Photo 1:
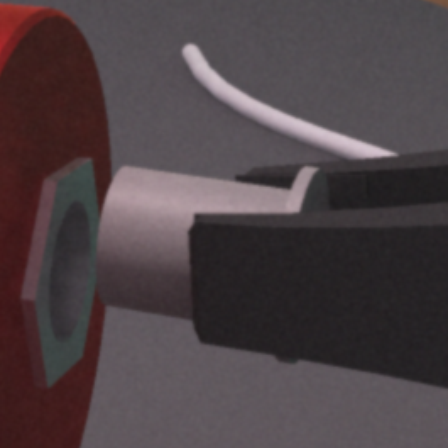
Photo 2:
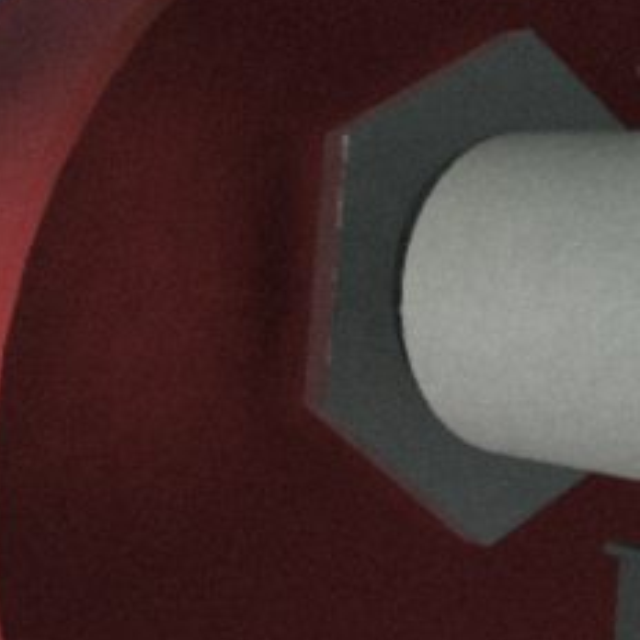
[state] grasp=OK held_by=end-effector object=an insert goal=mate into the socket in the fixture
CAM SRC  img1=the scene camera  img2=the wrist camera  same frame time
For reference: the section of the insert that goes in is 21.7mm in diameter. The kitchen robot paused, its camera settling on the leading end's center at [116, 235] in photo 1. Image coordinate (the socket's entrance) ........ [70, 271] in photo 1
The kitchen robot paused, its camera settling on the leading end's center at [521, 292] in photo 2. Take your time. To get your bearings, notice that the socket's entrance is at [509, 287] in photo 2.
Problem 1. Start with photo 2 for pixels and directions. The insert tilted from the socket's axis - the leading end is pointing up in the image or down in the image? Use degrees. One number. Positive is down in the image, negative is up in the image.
-1
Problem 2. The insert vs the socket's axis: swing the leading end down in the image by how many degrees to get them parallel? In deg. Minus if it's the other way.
+1
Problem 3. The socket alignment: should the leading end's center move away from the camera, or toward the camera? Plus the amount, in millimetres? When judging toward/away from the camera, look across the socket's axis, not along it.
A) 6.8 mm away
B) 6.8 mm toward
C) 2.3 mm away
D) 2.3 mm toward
A
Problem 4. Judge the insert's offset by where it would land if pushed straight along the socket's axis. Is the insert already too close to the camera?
Yes
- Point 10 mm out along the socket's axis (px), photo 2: [628, 295]
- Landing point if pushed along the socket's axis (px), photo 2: [439, 286]
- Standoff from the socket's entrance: 7.2 mm
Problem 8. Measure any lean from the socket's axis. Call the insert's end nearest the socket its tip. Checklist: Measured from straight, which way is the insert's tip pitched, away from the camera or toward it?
The tip is pitched 2° toward the camera.
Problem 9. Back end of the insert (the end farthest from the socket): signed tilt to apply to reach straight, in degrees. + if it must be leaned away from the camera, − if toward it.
-2°
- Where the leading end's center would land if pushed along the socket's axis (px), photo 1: [71, 230]
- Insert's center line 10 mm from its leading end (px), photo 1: [180, 246]
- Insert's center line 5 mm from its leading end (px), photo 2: [584, 298]
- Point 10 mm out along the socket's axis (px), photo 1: [133, 280]
